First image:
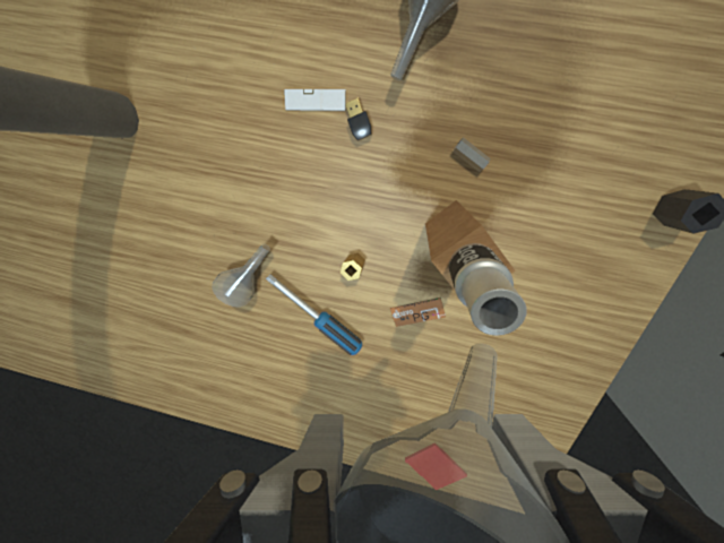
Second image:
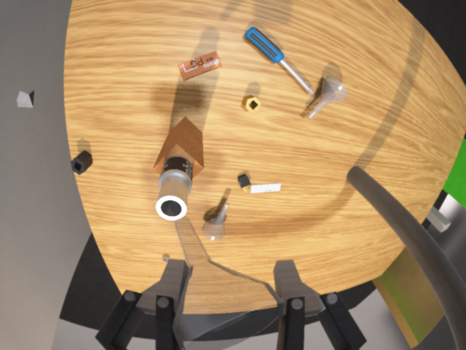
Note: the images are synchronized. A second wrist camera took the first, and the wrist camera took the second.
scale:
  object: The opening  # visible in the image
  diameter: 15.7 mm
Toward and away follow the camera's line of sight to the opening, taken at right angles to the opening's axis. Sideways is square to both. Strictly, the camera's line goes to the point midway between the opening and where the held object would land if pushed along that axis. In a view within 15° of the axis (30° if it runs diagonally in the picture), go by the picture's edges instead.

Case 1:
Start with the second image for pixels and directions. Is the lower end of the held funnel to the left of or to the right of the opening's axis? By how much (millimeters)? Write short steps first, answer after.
Leading end at (181, 221), opening at (171, 208)
Gap along the axis ≈ 21.4 mm
Pushed straight in, it lands at (183, 200)
Its miss has a component of 11.1 px to the right
Scale that way ≈ 1.44 px/mm
Offset = 11.1 / 1.44 = 7.7 mm
=> right, 7.7 mm
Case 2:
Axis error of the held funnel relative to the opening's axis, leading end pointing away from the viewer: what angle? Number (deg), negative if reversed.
5
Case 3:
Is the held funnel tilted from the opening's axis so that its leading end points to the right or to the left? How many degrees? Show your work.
Leading end at (181, 221)
50 mm back along its center line: (213, 292)
If it were straight, that would be at (178, 300)
The difference has a component of 34.2 px to the right
At about 2.35 px/mm, that's 34.2 / 2.35 = 14.6 mm
Its tail end leans asin(14.6 / 50) = 17° that way, so its leading end points to the left
=> left, 17°
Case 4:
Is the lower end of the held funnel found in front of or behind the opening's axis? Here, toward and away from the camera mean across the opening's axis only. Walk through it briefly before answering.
The second image: leading end at (181, 221), opening at (171, 208)
The first image: leading end at (483, 354), opening at (498, 313)
Let g be the gap along the axis, d the offset away from the second image's camera, and s the offset to the right in the second image
s ≈ 7.7 mm
In the second image it looks 6.8 mm out along the axis: 0.64 g + 0.77 d - 0.03 s = 6.8
In the first image it looks 11.4 mm out along the axis: 0.52 g - 0.58 d - 0.63 s = 11.4
Solving: g = 21.5 mm, d = -8.7 mm
=> in front
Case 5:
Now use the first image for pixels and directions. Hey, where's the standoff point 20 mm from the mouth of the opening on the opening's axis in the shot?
(512, 340)
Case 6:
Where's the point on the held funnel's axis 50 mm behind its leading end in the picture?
(457, 475)
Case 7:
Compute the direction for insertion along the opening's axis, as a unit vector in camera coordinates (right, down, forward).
[0.16, -0.35, 0.92]
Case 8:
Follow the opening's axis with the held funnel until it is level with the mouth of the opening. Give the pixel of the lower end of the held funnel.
(472, 324)
